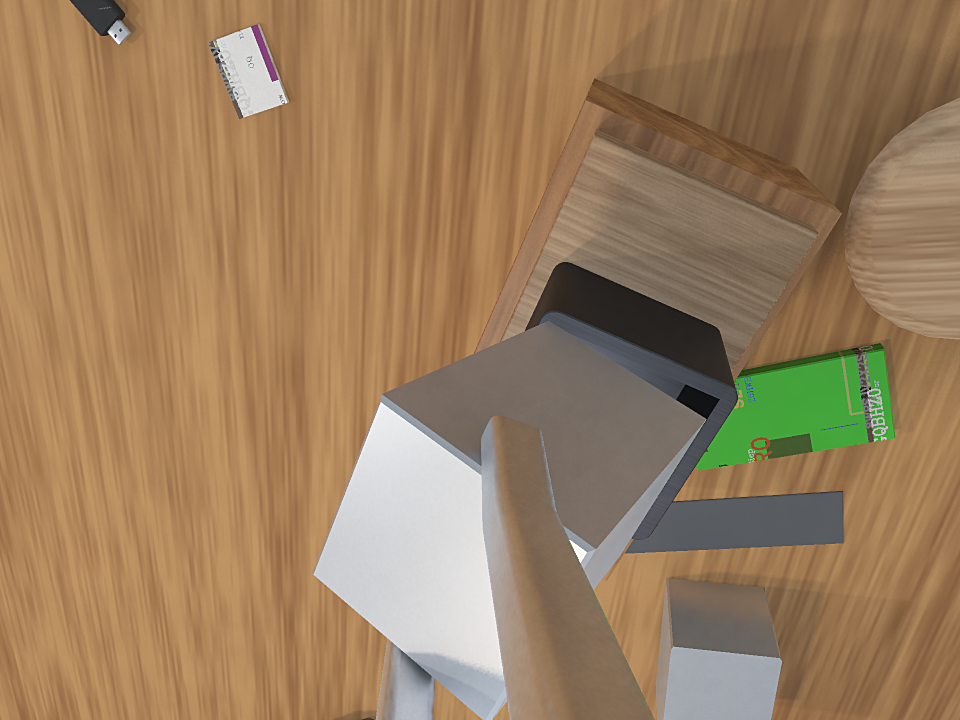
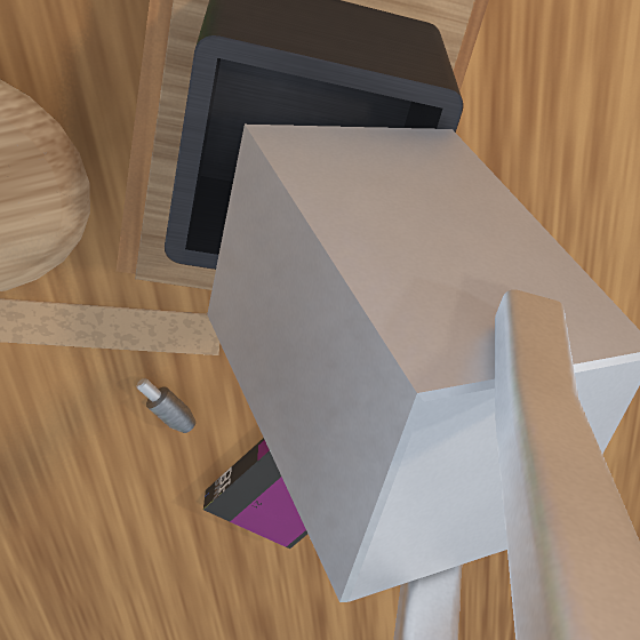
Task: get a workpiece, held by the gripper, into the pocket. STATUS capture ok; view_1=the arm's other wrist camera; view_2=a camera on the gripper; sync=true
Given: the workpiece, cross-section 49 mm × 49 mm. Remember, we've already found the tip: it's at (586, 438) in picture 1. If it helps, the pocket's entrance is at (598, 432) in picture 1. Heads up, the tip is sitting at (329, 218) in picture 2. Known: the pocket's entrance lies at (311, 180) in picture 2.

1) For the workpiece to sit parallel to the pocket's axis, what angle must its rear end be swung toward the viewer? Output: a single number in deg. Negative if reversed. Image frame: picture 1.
-9.2

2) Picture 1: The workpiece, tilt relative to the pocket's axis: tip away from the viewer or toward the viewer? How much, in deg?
9.2° away

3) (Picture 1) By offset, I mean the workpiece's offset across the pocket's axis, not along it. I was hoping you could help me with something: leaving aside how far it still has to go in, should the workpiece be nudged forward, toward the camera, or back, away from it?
back

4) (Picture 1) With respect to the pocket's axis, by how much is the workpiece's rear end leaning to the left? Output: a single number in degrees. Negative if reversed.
20.1

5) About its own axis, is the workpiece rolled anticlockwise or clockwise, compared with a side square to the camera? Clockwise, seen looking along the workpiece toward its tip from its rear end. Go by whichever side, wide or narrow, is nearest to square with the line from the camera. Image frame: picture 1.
Anticlockwise
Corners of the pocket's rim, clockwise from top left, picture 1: (555, 327), (720, 399), (637, 528), (488, 463)
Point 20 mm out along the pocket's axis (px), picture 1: (596, 470)
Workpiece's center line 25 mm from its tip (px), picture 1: (548, 470)
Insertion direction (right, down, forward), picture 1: [0.17, -0.42, 0.89]
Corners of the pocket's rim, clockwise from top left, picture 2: (217, 57), (443, 108), (388, 281), (185, 249)
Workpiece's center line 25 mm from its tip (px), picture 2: (375, 286)
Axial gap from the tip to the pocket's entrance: 11.1 mm
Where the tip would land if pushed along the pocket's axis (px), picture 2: (328, 193)
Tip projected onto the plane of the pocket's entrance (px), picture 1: (587, 419)

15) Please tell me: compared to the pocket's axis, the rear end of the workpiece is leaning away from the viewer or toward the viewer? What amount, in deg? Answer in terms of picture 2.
5.9° away
